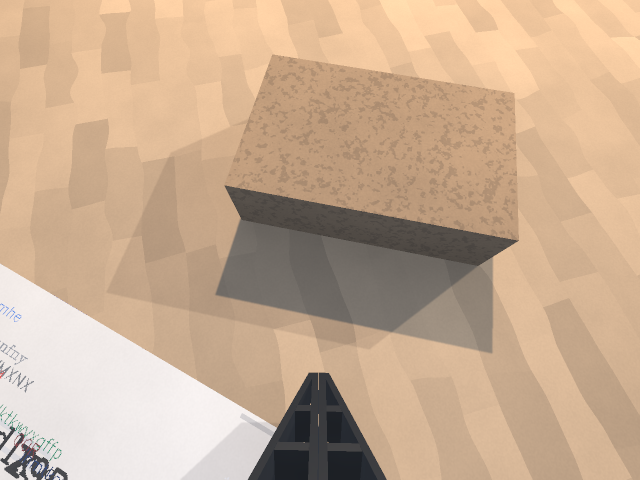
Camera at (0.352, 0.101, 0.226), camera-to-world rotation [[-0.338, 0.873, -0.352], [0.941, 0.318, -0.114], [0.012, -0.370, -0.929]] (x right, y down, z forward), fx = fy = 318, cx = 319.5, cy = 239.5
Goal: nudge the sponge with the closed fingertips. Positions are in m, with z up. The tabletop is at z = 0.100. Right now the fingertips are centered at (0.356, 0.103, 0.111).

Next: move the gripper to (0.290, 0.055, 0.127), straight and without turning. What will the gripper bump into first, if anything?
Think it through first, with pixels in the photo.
Path of the gripper's tip: (318, 383) to (256, 155)
Height above the table: 0.011 m to 0.027 m
After 0.061 m, a finger hits the sponge at (280, 199).
Answer: The sponge
